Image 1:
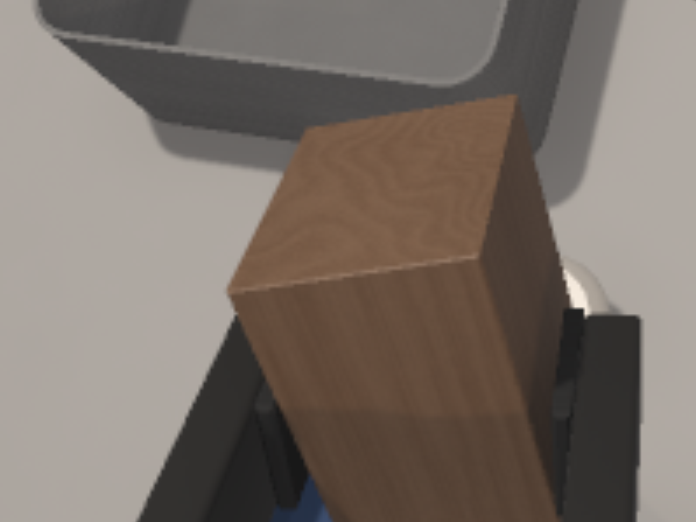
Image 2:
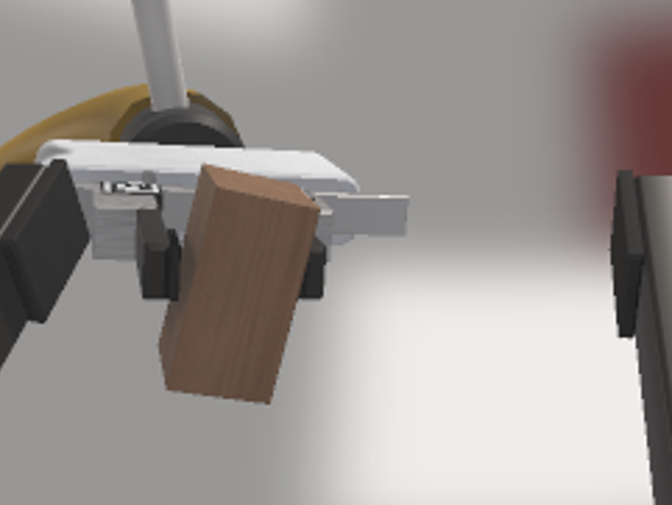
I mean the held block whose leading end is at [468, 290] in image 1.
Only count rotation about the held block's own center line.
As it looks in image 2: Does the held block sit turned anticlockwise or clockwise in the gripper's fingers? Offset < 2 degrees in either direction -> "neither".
clockwise
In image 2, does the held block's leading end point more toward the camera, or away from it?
toward
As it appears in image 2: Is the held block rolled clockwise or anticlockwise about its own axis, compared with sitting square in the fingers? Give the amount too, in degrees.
10.7 degrees clockwise
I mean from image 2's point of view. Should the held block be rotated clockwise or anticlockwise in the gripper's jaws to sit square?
anticlockwise
